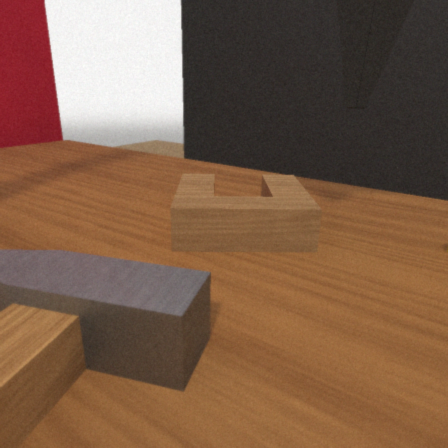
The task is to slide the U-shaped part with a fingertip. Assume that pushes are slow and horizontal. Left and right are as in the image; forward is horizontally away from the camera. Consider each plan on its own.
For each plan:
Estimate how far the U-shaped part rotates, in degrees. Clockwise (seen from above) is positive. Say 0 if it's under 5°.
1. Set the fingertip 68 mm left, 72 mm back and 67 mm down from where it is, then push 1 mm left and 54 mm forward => 0
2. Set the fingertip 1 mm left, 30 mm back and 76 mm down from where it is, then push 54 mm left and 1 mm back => 25
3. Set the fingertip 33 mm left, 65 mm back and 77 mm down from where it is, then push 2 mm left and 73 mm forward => -28
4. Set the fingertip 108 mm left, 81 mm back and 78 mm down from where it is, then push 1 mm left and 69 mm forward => 17
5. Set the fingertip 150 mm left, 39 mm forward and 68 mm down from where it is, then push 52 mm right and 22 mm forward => 20
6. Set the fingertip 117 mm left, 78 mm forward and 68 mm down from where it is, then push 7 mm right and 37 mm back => -11
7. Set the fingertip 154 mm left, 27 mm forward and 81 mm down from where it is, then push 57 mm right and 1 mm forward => 10
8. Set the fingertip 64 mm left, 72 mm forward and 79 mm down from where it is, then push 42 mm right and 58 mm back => 43
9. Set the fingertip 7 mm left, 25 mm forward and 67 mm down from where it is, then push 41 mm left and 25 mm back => 17
